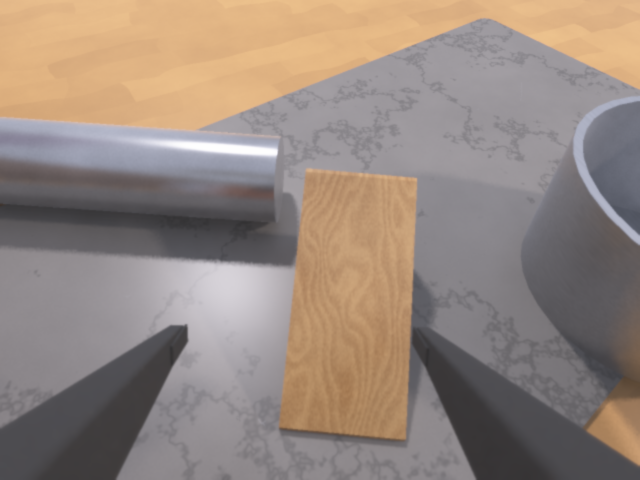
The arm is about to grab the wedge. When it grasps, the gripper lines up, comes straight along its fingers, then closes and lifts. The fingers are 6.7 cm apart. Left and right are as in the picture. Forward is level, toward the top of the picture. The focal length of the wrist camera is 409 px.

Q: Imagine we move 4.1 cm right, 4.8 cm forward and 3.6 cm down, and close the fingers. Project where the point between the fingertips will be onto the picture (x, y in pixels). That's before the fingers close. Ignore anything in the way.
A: (395, 270)

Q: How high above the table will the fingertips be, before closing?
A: 1.0 cm

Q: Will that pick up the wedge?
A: No.

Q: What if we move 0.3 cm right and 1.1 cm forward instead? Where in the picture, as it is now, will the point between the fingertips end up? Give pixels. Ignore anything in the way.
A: (311, 301)
